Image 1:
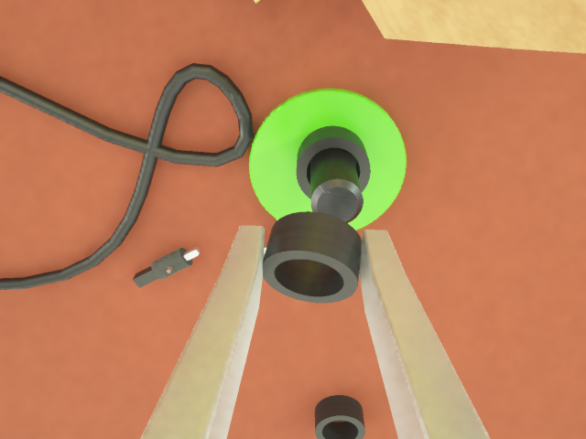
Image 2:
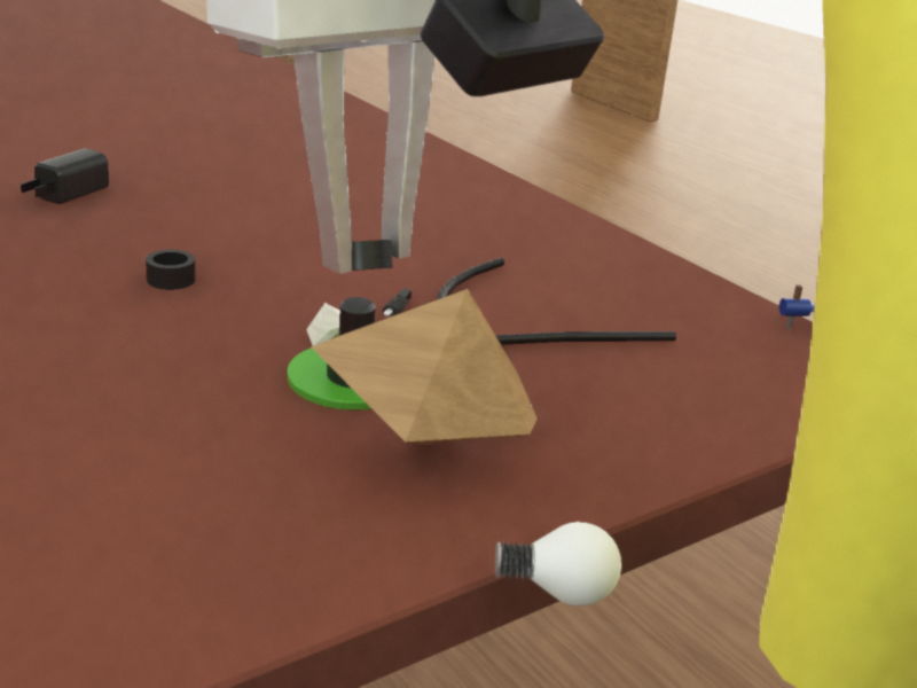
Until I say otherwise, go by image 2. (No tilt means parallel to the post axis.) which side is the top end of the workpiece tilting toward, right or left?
left
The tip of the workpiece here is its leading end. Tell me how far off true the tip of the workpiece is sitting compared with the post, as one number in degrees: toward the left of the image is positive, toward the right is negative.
-7°
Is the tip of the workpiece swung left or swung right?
It's swung right.
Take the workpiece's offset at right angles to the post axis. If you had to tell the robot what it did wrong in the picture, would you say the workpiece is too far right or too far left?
I'd say it's too far right.
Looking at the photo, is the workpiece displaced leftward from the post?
No
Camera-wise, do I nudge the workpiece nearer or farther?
nearer
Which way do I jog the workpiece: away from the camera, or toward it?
toward
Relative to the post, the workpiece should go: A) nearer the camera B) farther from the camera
A
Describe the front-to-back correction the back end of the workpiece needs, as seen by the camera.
Leaning toward the camera
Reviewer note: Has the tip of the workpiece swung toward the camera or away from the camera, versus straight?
The tip has swung 23° toward the camera.
